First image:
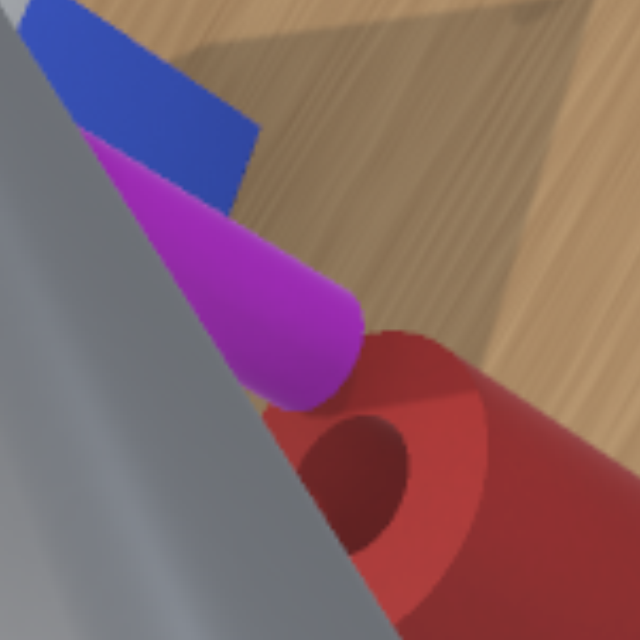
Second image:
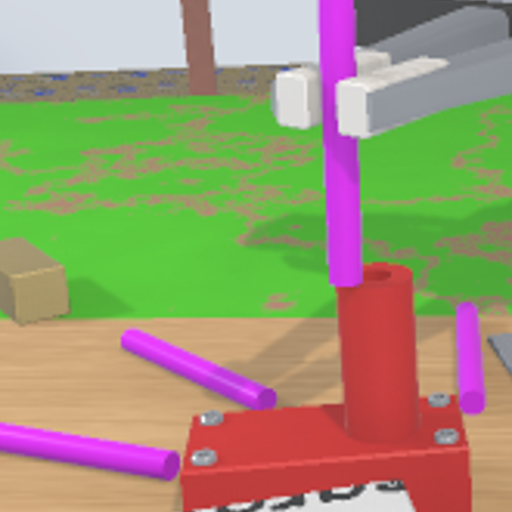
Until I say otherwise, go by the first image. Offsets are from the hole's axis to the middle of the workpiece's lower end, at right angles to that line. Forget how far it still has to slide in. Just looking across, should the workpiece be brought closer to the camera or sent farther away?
closer
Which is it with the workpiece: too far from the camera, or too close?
Too far from the camera, 7.5 mm.
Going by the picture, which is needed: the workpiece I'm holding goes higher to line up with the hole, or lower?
lower
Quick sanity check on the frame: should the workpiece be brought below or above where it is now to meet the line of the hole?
Below
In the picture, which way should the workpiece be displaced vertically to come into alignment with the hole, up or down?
Down
